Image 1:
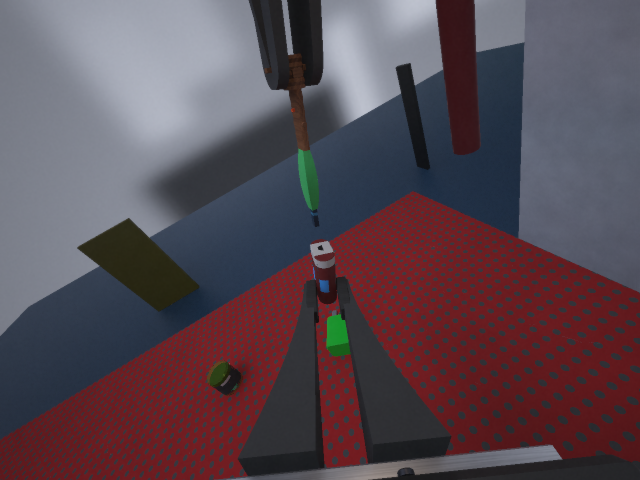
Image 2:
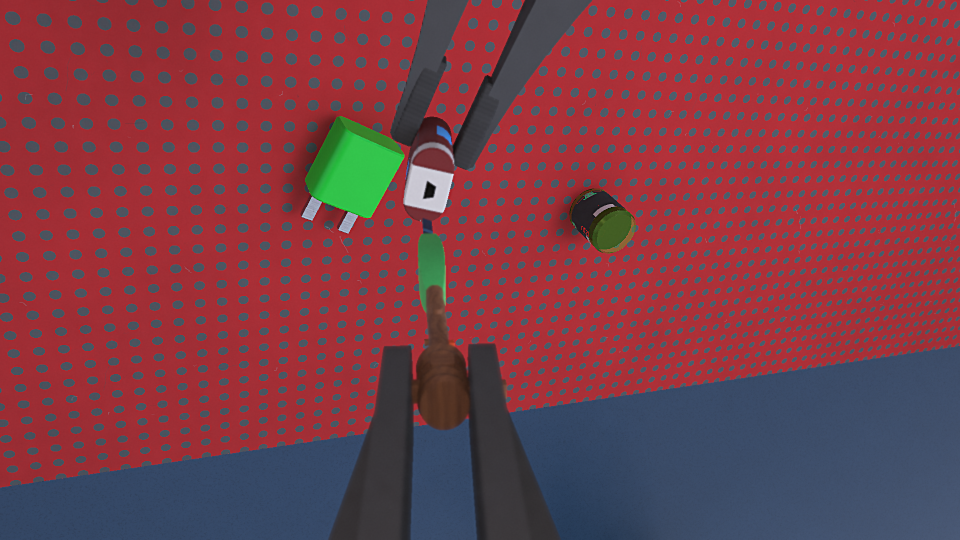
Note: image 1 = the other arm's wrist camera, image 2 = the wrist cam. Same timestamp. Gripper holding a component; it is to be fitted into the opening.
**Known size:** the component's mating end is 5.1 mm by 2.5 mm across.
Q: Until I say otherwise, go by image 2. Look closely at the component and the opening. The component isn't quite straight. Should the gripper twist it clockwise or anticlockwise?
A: clockwise

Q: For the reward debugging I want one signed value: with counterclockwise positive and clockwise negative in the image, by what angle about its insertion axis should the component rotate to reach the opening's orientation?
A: -14°

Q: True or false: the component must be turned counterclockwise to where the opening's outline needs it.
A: False

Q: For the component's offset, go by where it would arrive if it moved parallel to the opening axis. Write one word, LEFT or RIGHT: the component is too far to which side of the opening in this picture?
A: LEFT

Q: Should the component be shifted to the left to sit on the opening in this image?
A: No

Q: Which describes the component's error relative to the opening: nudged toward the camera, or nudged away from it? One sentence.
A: It's nudged away from the camera.

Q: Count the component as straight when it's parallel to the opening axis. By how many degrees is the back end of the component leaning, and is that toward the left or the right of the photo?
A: 2°, toward the right.

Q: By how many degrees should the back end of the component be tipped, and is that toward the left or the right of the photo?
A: 2°, toward the left.

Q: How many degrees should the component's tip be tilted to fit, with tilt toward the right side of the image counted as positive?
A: 2°
